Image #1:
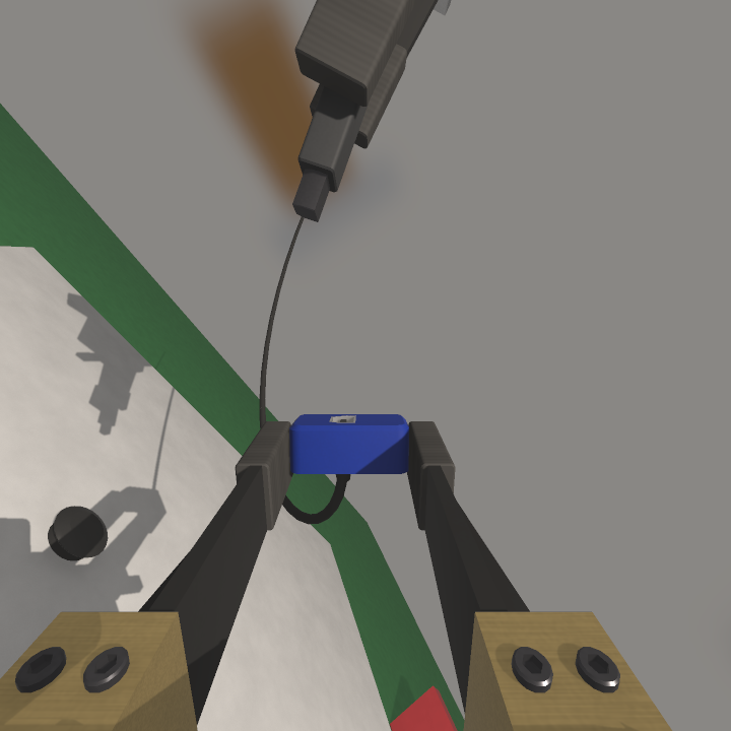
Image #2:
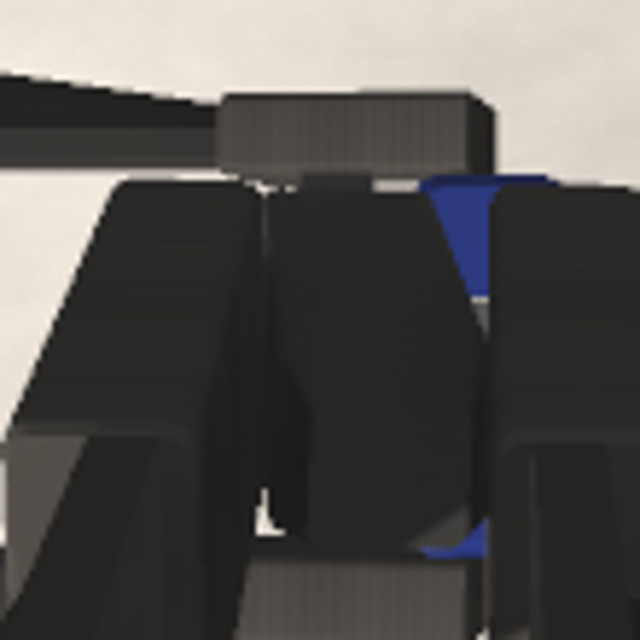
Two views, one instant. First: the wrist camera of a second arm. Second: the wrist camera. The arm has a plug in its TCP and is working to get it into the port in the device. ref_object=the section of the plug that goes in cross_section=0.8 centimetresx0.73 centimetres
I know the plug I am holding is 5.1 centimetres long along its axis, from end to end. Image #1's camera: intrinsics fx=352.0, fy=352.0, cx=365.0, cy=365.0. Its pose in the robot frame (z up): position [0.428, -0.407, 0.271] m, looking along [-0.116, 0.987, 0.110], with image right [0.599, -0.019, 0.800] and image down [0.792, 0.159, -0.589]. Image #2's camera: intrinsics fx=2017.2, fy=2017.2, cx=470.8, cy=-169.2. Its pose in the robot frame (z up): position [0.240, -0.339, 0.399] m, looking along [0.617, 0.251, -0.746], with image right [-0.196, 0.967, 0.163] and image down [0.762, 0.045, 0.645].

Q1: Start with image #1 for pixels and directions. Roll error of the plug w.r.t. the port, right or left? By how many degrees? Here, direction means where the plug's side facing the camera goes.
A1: left, 1.6°
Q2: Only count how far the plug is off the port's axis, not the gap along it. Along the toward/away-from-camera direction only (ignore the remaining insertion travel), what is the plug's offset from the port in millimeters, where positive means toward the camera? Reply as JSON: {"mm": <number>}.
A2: {"mm": 12}
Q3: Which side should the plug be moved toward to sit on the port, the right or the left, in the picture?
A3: right
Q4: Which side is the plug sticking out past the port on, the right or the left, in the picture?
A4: left
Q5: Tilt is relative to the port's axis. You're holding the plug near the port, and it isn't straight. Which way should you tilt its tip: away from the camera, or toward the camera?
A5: away
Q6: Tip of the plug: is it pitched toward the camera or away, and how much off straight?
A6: Toward, 5.5°
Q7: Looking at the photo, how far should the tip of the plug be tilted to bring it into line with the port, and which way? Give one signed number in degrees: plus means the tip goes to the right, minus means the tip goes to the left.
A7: 19.8°
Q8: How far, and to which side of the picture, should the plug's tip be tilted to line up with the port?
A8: 19.8° to the right
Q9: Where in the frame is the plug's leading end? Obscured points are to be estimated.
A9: [305, 213]
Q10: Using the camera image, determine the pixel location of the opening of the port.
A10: [343, 419]
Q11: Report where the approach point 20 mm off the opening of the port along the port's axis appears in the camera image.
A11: [342, 364]
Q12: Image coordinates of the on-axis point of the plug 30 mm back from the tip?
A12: [337, 123]
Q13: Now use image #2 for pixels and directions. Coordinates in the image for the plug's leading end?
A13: [334, 215]
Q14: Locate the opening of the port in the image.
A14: [489, 338]
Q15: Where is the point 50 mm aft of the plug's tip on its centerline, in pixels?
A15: [387, 469]
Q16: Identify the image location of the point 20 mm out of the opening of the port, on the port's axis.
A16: [491, 341]
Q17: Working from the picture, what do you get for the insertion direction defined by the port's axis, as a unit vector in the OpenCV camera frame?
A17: [0.00, 0.23, 0.97]
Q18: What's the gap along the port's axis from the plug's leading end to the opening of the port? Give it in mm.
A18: 68 mm
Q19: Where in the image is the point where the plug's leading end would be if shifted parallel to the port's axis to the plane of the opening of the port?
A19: [372, 243]
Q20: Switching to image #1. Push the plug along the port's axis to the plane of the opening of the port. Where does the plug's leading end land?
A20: [308, 429]
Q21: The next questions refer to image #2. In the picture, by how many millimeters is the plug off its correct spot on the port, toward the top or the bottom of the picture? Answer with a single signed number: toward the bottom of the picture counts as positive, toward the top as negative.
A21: -11 mm
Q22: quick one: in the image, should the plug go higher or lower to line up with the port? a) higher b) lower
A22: b
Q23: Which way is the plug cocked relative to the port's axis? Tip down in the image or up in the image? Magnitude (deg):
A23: up, 19.1°
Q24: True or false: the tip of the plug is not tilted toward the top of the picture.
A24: False
